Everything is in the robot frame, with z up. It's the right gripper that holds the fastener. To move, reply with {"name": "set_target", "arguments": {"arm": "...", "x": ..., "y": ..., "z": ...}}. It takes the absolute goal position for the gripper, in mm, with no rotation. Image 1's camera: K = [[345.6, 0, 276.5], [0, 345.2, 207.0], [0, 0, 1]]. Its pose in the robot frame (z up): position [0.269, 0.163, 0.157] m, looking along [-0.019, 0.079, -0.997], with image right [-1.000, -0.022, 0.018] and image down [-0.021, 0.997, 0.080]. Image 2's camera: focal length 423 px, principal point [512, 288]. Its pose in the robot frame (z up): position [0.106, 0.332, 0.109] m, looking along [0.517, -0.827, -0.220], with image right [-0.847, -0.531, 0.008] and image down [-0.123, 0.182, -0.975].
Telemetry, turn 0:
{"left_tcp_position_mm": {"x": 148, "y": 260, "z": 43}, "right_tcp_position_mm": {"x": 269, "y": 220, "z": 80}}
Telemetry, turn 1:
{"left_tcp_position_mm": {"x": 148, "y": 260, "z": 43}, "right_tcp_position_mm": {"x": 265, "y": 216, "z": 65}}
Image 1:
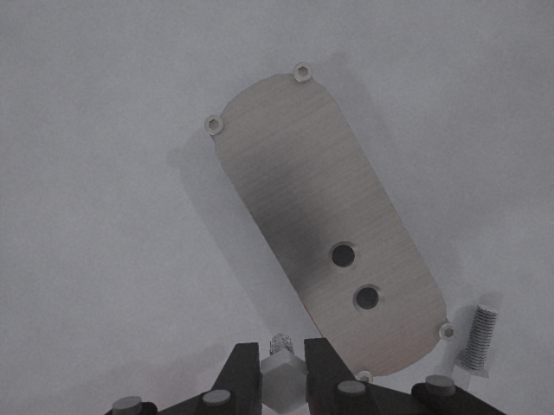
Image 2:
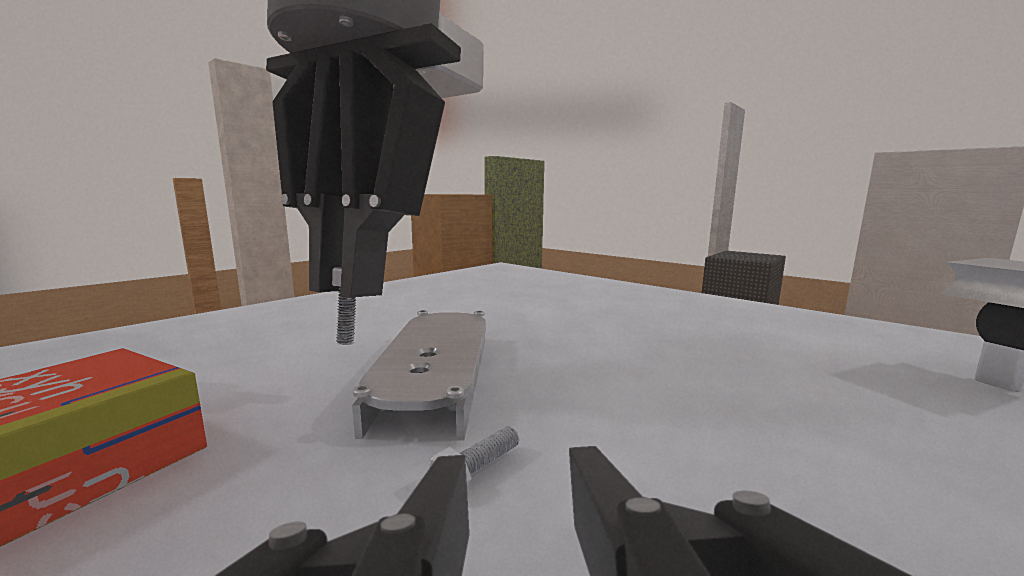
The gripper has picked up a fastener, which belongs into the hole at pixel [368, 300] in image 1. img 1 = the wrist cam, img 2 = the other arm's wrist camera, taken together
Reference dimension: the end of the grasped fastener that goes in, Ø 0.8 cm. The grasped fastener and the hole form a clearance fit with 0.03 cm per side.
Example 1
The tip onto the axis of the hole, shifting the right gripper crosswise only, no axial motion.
{"name": "set_target", "arguments": {"arm": "right", "x": 233, "y": 203, "z": 65}}

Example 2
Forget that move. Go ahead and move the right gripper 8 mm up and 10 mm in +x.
{"name": "set_target", "arguments": {"arm": "right", "x": 275, "y": 216, "z": 73}}

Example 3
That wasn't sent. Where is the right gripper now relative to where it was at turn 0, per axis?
{"x": -4, "y": -4, "z": -15}
